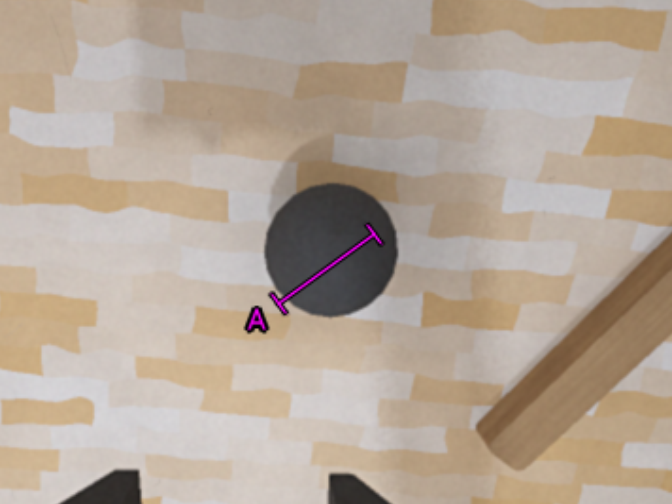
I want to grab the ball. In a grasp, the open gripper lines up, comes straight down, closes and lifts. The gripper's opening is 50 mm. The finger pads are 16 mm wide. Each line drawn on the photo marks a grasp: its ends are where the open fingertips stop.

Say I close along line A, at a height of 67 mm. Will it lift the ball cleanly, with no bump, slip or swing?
No
